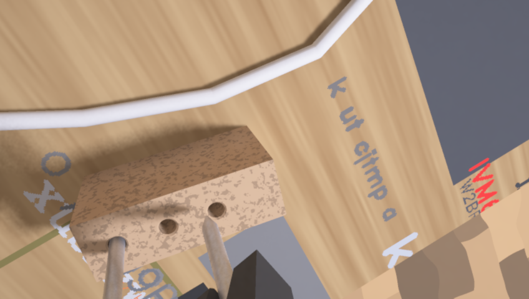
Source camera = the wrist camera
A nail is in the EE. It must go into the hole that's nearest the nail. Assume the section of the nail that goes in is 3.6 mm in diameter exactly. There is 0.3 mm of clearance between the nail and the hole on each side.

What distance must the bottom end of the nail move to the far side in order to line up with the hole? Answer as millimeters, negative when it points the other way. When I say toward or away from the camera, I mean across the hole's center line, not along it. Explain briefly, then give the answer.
Tip at (206, 216), hole at (216, 210)
Gap along the axis ≈ 4.2 mm
Pushed straight in, it lands at (204, 207)
Its miss has a component of 6.7 px to the near side
Scale that way ≈ 3.58 px/mm
Offset = 6.7 / 3.58 = 1.9 mm
Answer: 1.9

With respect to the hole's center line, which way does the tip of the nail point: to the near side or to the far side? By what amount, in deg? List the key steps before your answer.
If it were straight, the nail would be seen about 30° from end-on
It's seen about 30° from end-on
Its rear end leans 30 - 30 = 0°
Answer: 0°

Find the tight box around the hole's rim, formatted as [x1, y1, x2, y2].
[207, 203, 224, 218]

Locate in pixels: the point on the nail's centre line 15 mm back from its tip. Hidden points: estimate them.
(217, 252)

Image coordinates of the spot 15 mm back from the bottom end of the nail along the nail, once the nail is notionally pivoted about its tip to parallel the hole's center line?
(217, 252)

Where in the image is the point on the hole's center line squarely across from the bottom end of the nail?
(219, 219)
